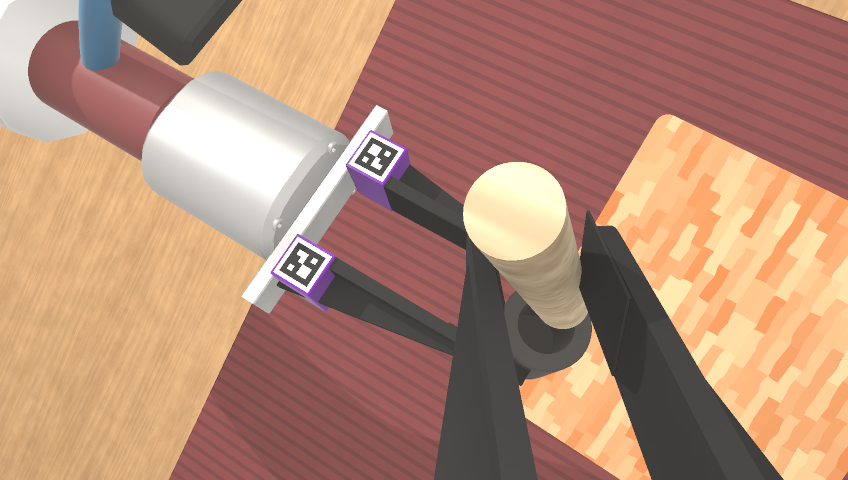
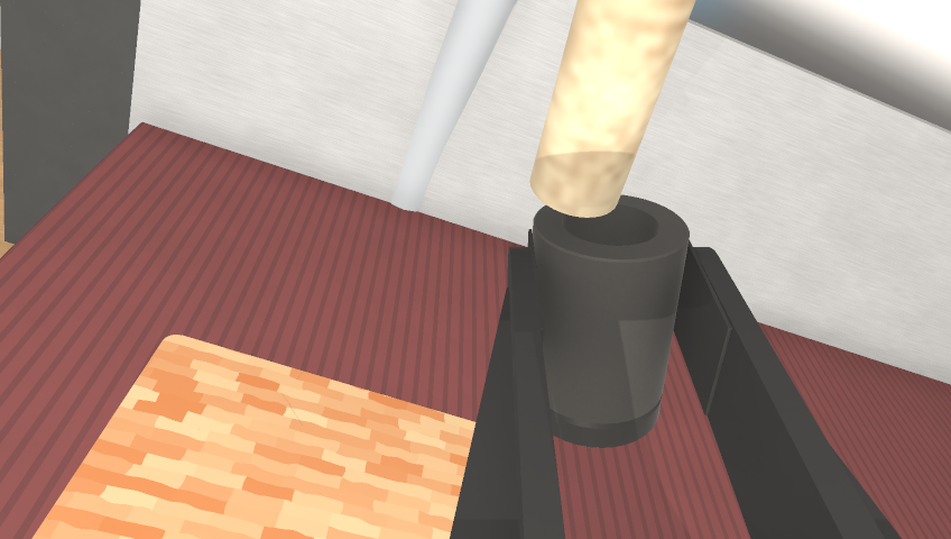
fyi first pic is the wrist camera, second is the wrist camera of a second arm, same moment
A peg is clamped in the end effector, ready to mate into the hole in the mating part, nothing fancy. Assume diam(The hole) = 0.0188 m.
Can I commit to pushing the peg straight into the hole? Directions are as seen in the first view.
No. Tilt the peg's rear end 16° to the right, pivoting on its tip. Shift the peg 4.1 mm to the left and 6.3 mm toward the bottom of the picture. Then push it straight in.
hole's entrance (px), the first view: (546, 325)
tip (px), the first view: (562, 302)
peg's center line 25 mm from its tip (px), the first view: (554, 288)
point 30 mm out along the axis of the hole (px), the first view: (566, 309)
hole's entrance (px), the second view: (610, 223)
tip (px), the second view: (574, 188)
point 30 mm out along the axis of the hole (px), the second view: (626, 66)
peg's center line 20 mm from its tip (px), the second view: (604, 94)
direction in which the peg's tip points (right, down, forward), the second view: [-0.17, 0.72, 0.67]
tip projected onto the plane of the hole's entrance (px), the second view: (571, 222)
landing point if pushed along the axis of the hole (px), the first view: (557, 306)
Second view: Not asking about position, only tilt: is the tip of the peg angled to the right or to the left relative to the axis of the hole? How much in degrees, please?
12° left
